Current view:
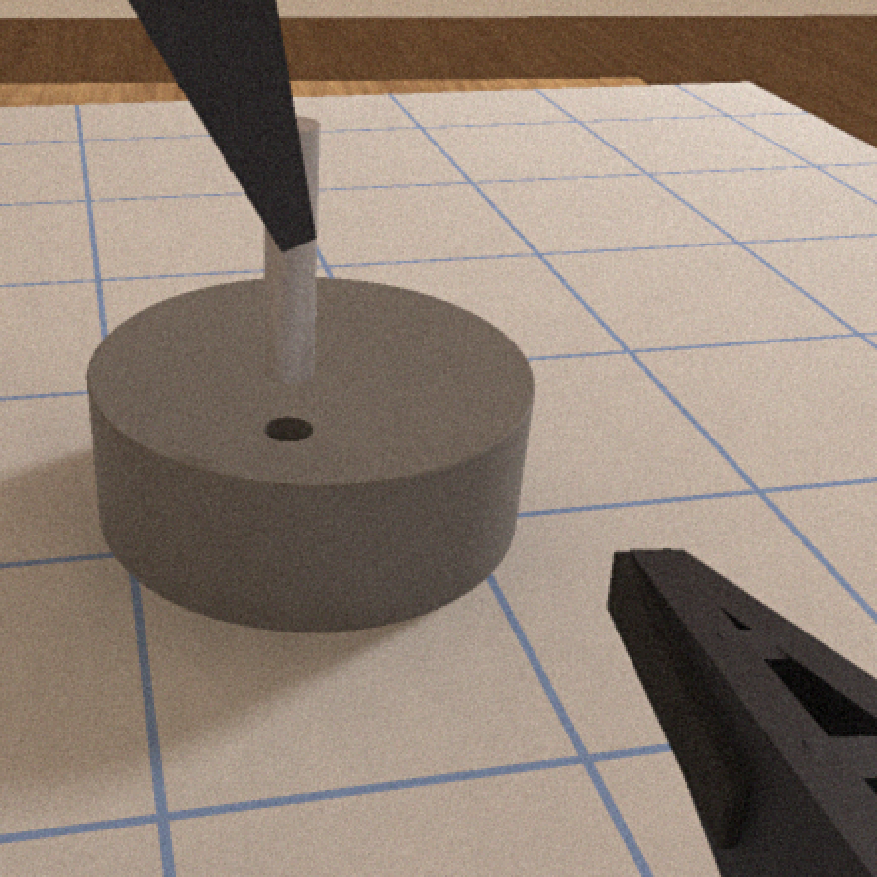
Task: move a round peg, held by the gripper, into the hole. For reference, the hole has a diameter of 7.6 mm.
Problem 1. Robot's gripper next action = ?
It's lined up and straight, so guide it straight in.
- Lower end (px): (289, 371)
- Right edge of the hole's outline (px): (313, 429)
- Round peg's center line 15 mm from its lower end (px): (290, 277)
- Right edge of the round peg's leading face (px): (313, 372)
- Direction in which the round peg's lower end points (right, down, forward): [-0.02, 0.84, 0.55]
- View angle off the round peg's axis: 62 degrees
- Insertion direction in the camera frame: [-0.02, 0.84, 0.55]
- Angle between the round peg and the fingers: 21 degrees
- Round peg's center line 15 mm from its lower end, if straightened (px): (290, 277)
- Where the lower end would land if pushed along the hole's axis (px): (288, 429)
